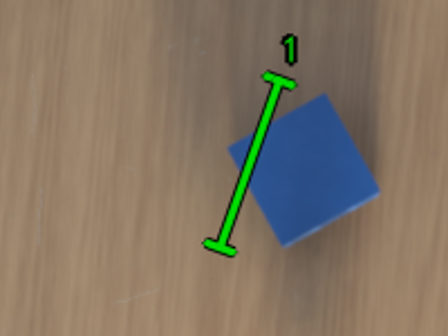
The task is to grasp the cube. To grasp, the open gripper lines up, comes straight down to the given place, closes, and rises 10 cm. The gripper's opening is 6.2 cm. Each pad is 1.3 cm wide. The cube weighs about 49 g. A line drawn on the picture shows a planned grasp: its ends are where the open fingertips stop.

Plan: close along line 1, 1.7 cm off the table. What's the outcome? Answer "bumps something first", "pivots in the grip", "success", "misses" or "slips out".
slips out
